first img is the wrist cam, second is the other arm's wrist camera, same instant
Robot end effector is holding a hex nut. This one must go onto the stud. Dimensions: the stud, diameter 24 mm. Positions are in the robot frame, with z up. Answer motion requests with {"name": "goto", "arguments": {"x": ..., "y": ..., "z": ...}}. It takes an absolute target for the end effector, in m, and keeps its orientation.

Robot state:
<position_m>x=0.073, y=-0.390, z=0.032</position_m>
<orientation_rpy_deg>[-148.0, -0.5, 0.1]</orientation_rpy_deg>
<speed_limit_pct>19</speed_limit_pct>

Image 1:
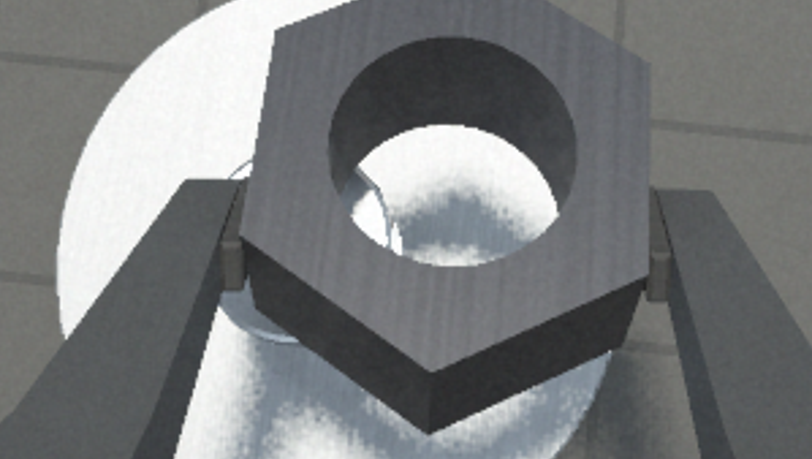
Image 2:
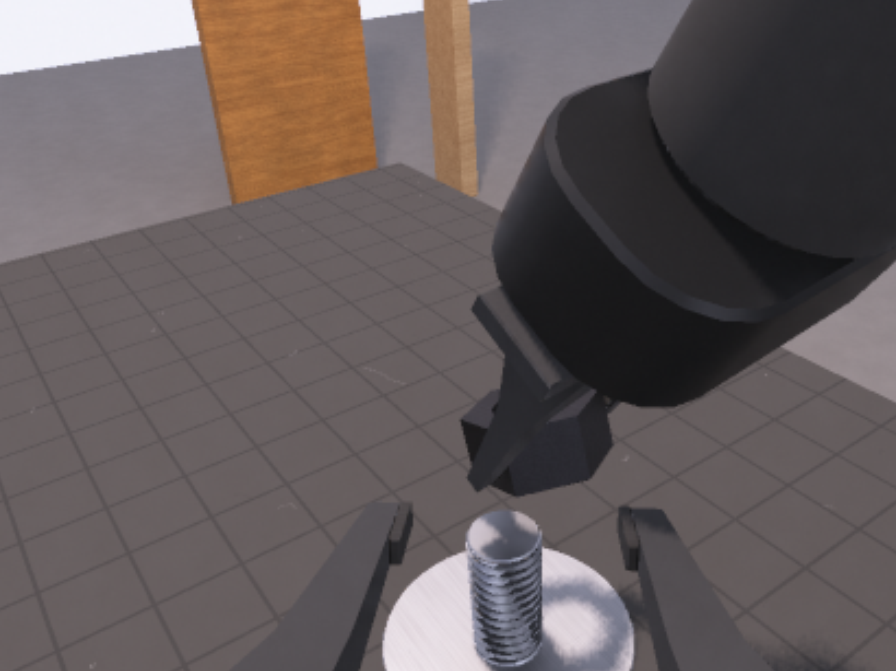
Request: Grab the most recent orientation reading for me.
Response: [-148.0, -0.5, 0.1]
